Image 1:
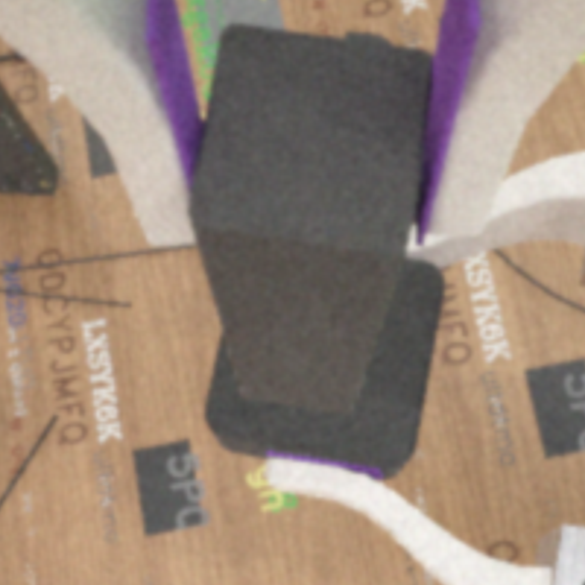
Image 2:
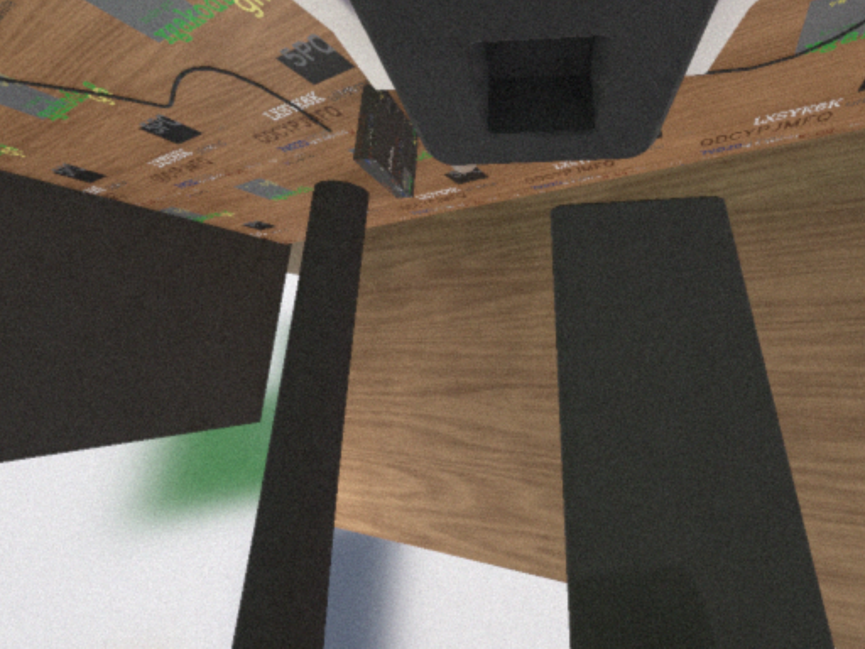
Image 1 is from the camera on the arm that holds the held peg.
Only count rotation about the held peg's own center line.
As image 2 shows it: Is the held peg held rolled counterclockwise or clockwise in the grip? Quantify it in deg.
10° clockwise
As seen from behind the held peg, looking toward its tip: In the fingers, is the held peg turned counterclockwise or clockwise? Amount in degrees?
10° clockwise
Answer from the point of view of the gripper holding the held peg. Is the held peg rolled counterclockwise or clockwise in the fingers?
clockwise
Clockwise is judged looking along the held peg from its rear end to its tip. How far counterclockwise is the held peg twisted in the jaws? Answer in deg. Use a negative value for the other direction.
-10
